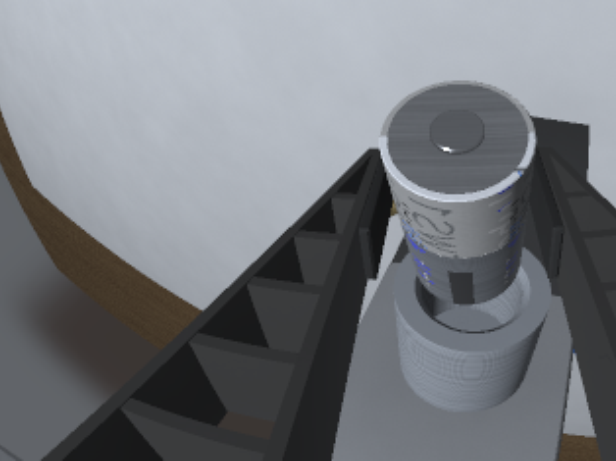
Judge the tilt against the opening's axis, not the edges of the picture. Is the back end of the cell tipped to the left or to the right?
left

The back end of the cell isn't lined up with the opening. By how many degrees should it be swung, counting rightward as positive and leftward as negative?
+4°

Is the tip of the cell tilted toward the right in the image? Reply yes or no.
yes

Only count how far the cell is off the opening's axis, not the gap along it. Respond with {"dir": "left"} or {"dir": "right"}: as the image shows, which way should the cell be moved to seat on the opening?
{"dir": "right"}

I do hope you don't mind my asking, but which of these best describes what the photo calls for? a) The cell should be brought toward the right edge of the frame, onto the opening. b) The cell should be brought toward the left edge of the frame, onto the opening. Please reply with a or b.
a

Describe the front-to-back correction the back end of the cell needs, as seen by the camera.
Leaning away from the camera

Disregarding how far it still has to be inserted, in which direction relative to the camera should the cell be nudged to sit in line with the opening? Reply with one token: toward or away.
toward

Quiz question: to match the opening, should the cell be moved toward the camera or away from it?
Toward it

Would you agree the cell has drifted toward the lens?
No
